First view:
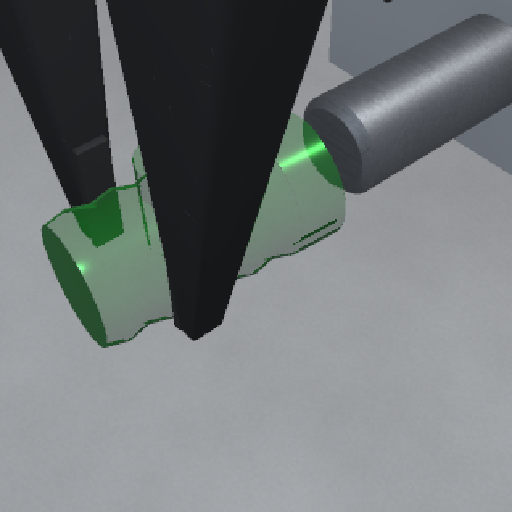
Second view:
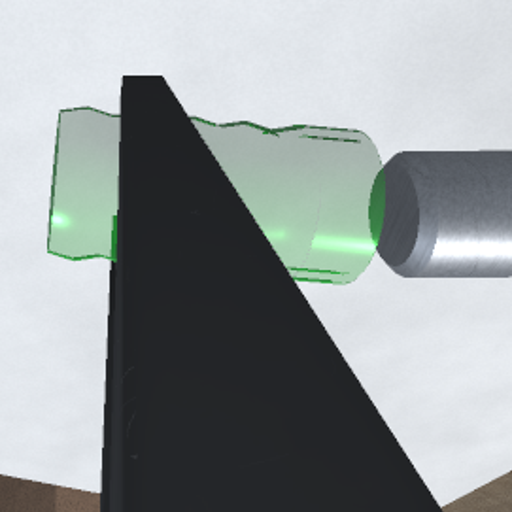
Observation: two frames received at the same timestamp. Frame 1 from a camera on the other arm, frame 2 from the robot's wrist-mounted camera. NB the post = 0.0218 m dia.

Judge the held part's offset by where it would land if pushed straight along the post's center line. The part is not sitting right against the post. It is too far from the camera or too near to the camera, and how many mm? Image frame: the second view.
Too far from the camera, by 2 mm.
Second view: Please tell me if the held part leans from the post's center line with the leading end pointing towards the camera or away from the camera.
Away
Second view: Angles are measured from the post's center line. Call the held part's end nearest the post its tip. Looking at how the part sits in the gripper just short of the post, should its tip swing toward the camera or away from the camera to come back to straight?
Its tip should swing 2° toward the camera.
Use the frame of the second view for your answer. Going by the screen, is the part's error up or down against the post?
The error is up on the screen.
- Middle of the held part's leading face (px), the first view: [304, 172]
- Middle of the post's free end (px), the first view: [331, 149]
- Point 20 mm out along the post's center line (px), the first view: [255, 192]
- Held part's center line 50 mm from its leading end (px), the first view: [80, 283]
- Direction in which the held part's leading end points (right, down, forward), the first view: [0.82, -0.43, 0.38]
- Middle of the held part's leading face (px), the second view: [345, 206]
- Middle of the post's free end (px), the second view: [392, 214]
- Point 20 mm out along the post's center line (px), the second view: [276, 215]
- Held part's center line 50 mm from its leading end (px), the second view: [61, 182]
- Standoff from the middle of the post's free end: 0.007 m
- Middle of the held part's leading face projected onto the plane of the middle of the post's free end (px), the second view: [387, 206]
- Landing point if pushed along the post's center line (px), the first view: [331, 157]
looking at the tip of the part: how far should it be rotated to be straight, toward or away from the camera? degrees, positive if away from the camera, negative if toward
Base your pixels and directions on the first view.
+5°
